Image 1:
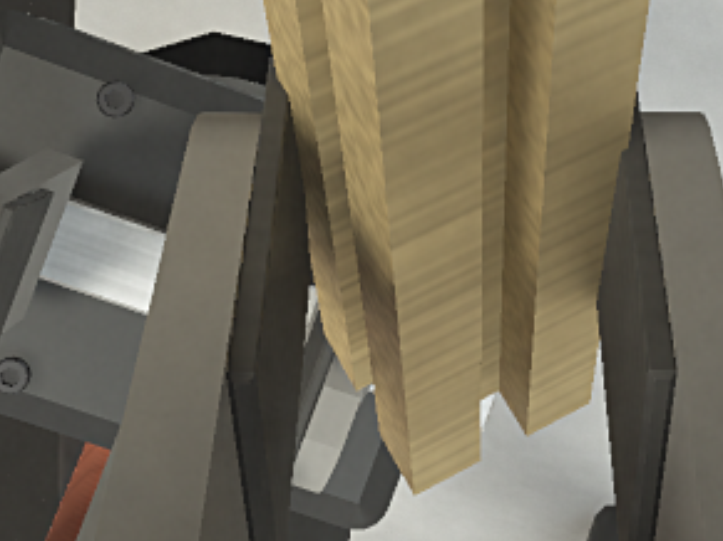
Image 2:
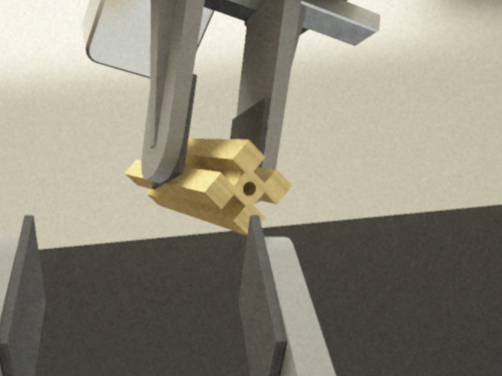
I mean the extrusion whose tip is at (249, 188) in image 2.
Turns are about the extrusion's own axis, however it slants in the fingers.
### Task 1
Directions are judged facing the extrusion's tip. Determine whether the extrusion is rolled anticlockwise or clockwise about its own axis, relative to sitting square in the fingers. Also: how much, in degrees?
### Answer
clockwise, 28°

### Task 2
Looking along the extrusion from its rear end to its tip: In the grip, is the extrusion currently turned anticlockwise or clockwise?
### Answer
anticlockwise

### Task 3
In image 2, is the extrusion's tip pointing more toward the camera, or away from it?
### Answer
toward

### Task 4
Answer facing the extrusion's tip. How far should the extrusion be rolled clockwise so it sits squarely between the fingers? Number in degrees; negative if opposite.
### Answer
-28

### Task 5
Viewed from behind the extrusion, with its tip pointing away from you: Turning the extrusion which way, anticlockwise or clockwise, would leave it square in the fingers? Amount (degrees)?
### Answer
clockwise, 28°
